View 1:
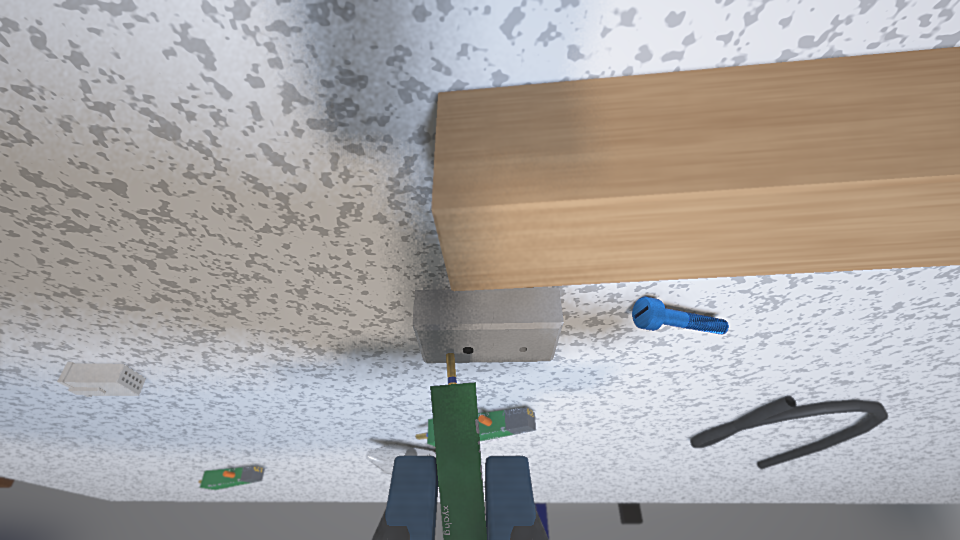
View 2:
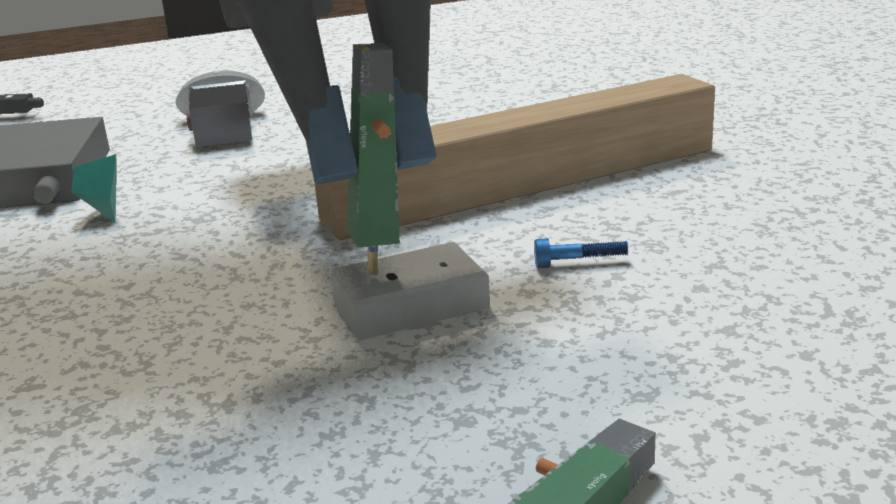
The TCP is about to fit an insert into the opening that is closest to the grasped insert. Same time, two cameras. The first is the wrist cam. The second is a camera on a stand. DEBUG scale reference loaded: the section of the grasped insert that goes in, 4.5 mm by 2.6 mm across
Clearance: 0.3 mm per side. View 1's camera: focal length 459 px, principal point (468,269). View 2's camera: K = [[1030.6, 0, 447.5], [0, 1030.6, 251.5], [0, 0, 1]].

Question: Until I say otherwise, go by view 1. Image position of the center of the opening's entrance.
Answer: (468,350)

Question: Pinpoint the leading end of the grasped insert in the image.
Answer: (450,355)

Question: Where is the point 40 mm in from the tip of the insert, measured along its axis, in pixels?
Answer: (462,506)

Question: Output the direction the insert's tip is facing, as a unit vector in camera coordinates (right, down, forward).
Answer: [-0.10, -0.82, 0.57]

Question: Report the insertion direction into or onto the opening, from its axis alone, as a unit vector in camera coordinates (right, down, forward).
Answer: [0.00, -0.83, 0.56]

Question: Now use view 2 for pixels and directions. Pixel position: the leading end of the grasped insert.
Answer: (372,272)

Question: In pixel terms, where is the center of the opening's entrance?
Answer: (391,276)

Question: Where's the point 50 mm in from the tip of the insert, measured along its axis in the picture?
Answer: (372,106)

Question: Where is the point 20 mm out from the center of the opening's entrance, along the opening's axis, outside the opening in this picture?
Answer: (385,214)

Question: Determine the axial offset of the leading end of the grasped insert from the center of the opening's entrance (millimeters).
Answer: 2.2 mm

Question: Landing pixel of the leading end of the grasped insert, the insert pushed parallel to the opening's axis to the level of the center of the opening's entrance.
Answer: (373,278)

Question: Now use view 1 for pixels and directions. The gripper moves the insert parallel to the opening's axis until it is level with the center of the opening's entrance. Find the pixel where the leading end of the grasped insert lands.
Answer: (450,349)

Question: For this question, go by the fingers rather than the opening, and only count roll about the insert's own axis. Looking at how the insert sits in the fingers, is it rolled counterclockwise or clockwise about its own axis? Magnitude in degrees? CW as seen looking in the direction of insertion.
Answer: Hard to tell from this view: somewhere between 11.0° clockwise and 20.0° counterclockwise. I'd look again from closer, or from another side.

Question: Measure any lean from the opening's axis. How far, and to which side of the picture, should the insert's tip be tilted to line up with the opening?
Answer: 5.5° to the right

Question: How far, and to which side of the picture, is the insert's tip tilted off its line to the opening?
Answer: 5.5° to the left

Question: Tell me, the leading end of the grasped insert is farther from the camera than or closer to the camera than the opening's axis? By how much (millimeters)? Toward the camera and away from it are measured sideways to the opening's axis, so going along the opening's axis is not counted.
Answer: closer, 0.8 mm

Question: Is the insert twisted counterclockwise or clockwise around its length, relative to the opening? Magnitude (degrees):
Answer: Hard to tell from this view: probably between 15.0° clockwise and 16.0° counterclockwise. A closer look or another angle would help.
